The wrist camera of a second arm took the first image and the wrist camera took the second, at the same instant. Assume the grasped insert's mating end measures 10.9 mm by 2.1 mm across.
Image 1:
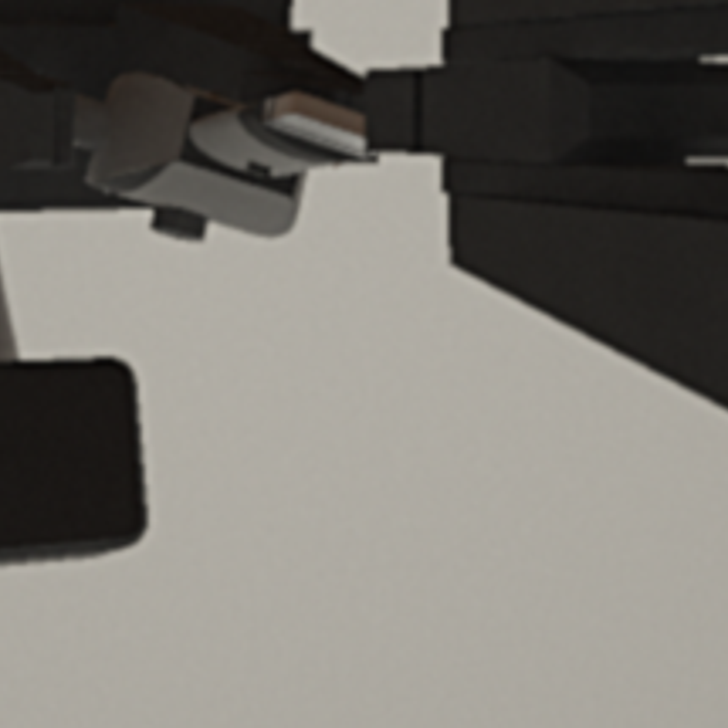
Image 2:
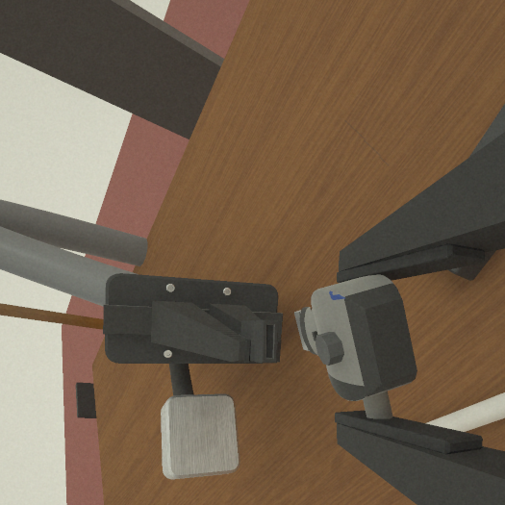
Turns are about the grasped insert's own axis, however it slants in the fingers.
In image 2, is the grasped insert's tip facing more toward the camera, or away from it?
Away
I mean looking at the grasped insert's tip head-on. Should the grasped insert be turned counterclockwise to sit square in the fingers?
Yes
